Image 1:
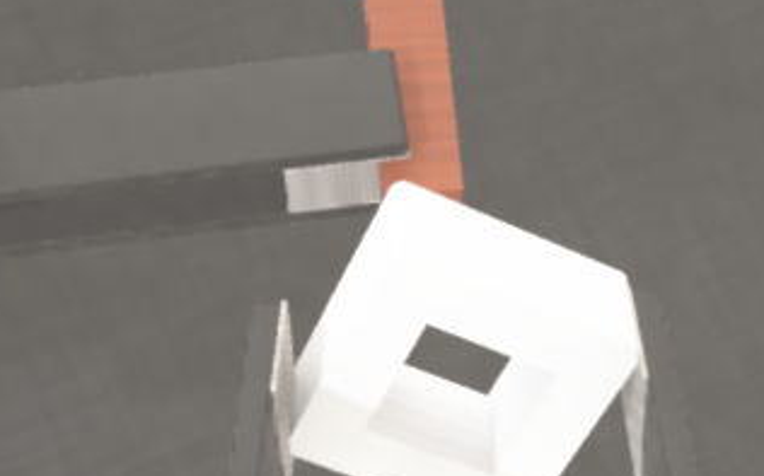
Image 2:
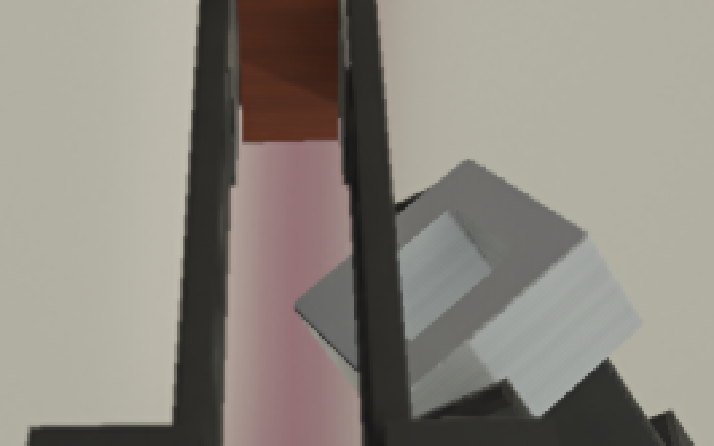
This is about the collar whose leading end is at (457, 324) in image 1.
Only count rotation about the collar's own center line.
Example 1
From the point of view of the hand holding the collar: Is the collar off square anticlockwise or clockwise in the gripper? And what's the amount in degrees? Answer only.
Clockwise, 28 deg
